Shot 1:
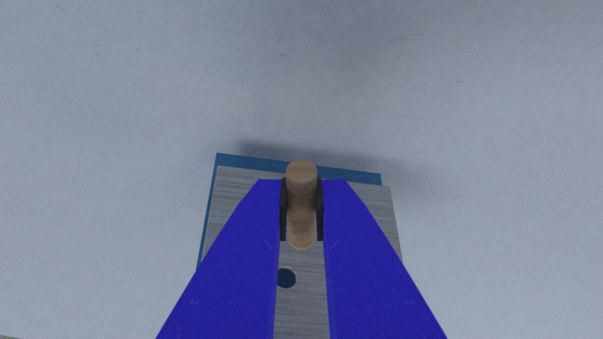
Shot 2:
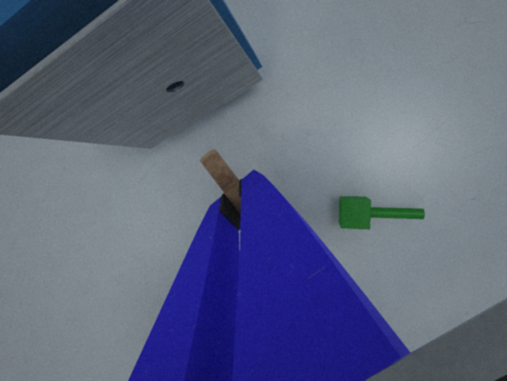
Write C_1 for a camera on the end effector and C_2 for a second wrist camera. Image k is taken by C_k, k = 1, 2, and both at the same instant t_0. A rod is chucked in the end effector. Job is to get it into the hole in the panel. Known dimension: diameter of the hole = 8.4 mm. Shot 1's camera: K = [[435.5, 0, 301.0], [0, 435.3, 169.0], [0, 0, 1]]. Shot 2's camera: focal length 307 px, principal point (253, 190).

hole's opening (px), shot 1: (285, 277)
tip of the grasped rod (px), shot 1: (301, 239)
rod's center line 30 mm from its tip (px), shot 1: (301, 177)
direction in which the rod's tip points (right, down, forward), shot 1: [0.00, 0.66, 0.75]
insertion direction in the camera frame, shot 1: [-0.19, 0.65, 0.74]
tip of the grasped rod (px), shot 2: (207, 155)
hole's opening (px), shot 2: (175, 87)
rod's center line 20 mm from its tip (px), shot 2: (238, 194)
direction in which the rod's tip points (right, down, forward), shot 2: [-0.61, -0.79, 0.07]
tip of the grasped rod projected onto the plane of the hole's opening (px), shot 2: (172, 85)
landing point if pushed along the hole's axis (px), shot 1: (284, 285)
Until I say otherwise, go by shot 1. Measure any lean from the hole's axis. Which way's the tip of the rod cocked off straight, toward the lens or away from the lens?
Away
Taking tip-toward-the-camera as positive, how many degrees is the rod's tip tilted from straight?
-3.4 degrees
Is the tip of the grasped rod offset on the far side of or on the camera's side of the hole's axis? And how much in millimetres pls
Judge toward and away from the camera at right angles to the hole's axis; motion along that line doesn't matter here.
camera's side, 3.1 mm
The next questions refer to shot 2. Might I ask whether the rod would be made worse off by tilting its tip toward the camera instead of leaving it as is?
No
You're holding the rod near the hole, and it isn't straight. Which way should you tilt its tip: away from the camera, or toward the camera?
toward
